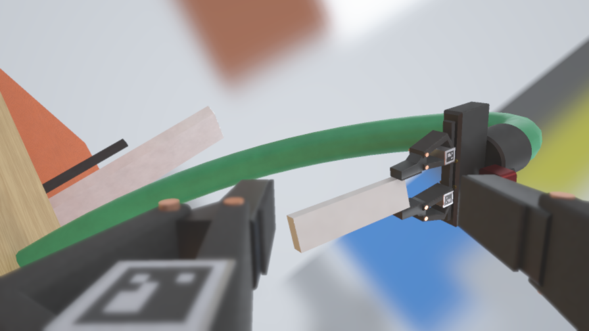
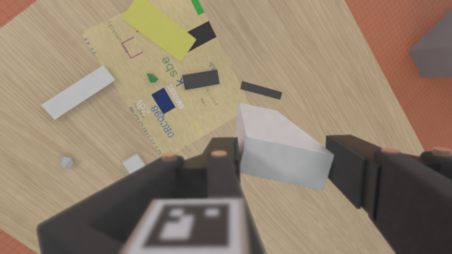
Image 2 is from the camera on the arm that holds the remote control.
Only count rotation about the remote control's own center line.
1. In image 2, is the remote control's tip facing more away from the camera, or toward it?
away
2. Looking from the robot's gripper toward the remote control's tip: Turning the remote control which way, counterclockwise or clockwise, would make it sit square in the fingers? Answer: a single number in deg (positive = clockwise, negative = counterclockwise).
-13
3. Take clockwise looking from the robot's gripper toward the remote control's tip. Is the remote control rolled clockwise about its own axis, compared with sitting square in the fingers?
yes
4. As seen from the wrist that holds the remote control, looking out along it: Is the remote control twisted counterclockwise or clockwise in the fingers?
clockwise
